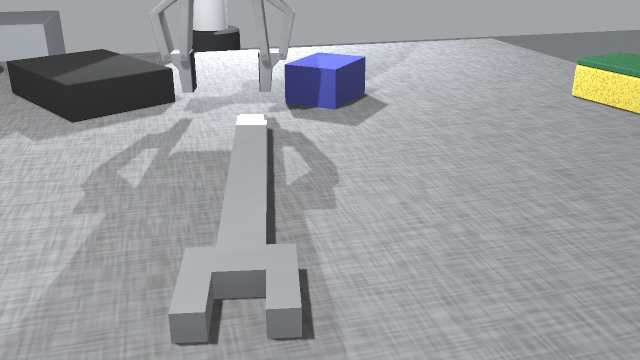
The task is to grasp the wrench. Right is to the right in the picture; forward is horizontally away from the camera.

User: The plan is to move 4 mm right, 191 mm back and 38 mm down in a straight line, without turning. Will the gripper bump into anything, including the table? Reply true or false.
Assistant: true
